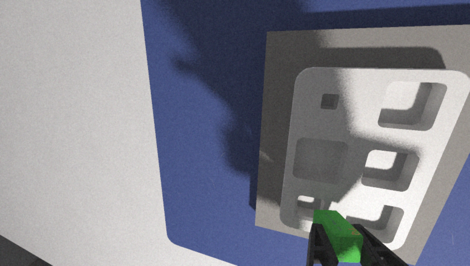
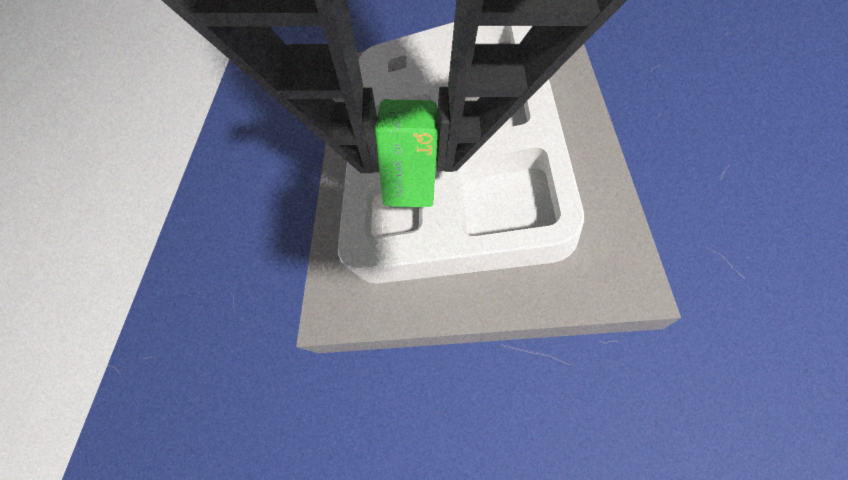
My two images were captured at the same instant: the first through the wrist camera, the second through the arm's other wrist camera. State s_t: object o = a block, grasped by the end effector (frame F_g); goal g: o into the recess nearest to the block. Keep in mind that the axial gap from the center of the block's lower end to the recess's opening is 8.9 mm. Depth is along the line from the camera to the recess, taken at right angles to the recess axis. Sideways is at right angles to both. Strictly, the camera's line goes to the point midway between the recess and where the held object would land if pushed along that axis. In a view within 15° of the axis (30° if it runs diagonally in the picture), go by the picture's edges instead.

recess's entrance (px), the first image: (309, 209)
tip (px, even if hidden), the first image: (324, 220)
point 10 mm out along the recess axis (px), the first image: (310, 218)
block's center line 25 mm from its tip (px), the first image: (344, 245)
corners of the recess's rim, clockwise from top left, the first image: (298, 196), (325, 201), (321, 221), (295, 215)
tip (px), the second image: (408, 191)
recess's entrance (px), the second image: (393, 209)
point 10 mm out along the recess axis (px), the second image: (383, 194)
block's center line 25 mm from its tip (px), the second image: (407, 124)
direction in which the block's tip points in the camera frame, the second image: [-0.03, 0.64, 0.77]
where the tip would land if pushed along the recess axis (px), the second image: (416, 205)
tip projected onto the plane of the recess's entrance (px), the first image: (322, 211)
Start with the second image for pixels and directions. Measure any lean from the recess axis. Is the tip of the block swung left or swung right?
It's swung left.
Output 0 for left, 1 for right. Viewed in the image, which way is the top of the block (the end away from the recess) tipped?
1
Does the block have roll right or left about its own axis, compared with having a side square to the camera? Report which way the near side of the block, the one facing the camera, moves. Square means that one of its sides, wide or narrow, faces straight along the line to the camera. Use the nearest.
left
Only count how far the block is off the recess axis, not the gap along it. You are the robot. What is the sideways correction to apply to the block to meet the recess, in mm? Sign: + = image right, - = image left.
-8.0 mm
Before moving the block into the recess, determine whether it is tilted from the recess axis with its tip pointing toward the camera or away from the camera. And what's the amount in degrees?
toward, 5°
